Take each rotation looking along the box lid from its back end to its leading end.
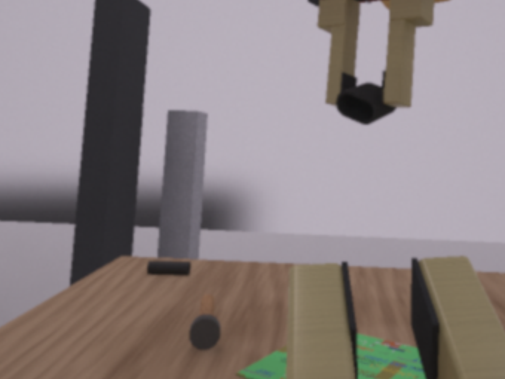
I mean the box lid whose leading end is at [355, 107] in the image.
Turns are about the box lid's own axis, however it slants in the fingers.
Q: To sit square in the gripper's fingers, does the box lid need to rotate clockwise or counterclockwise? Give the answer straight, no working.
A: Clockwise
